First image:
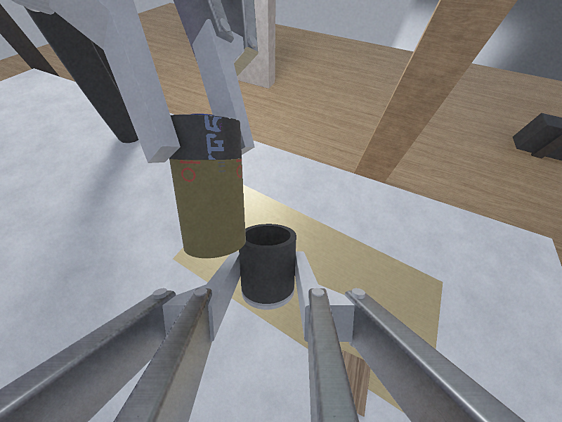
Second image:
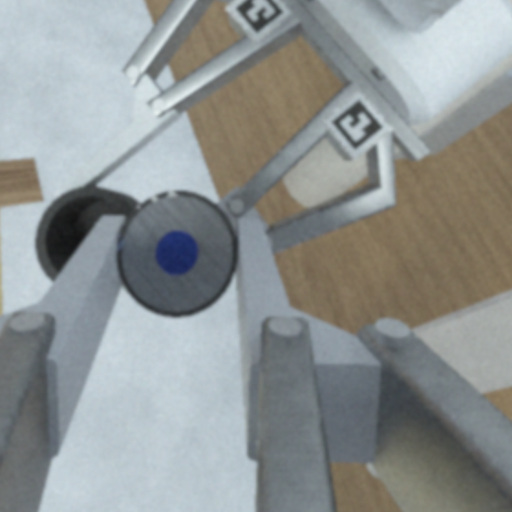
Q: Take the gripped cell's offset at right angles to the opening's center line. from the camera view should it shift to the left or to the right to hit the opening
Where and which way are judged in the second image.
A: to the left

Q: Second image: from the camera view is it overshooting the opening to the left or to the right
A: to the right
